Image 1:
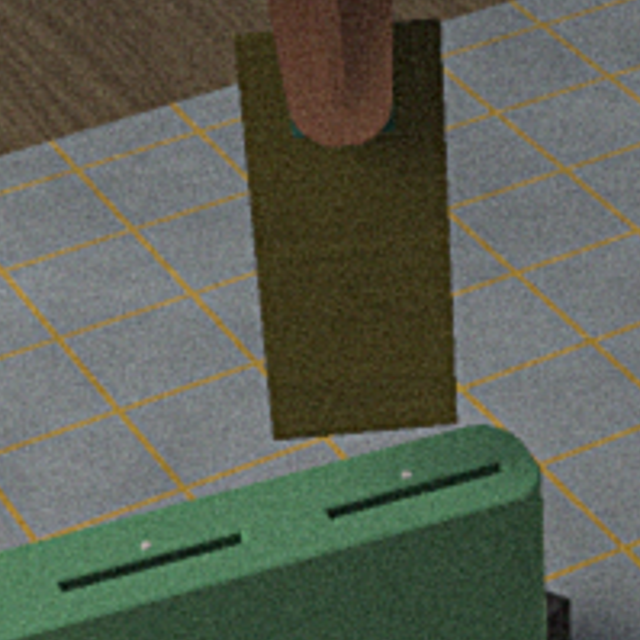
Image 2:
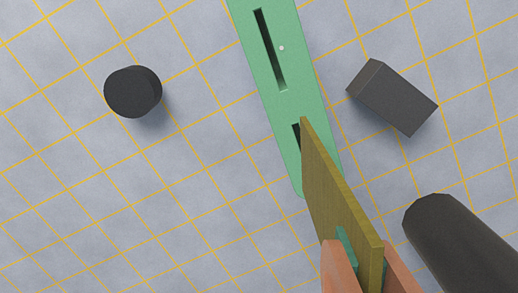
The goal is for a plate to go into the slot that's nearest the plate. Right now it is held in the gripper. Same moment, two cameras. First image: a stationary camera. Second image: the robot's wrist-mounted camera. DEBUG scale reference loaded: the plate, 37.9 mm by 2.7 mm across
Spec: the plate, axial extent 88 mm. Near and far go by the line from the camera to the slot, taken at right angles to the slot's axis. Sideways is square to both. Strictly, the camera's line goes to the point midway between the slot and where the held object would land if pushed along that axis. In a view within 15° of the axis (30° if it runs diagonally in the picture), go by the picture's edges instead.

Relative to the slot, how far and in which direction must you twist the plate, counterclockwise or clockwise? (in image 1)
Twist it 15° counterclockwise.
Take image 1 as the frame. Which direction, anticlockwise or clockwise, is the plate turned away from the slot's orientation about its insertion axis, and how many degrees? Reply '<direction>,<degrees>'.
clockwise,15
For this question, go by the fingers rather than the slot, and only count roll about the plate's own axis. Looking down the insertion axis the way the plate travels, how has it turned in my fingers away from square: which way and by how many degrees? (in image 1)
Counterclockwise, 4 degrees
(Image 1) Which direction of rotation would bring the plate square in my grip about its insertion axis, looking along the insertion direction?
Clockwise
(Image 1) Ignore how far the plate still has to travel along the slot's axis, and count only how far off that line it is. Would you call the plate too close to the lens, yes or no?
Yes
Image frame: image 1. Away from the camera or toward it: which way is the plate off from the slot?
toward
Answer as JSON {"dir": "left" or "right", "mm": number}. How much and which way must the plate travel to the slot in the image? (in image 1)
{"dir": "right", "mm": 9}
